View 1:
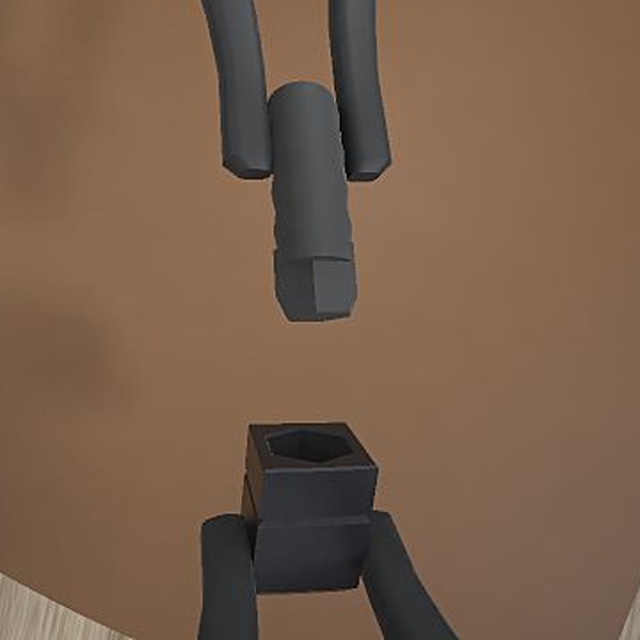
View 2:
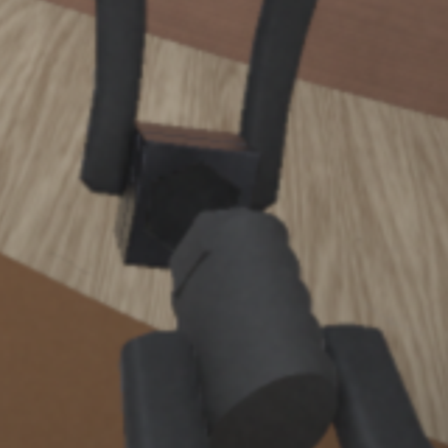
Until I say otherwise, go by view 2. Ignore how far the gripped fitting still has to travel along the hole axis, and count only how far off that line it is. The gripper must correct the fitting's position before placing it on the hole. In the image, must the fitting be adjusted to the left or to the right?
To the left
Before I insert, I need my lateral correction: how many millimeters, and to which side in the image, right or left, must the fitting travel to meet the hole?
0.7 mm, left
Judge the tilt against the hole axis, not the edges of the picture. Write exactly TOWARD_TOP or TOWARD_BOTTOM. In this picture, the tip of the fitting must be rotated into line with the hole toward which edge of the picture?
TOWARD_BOTTOM
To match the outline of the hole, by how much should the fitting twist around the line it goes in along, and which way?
Anticlockwise, 17°.
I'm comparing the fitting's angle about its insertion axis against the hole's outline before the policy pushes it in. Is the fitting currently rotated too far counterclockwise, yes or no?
No.
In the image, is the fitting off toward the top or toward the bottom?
Top
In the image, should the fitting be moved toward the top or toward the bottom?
Bottom
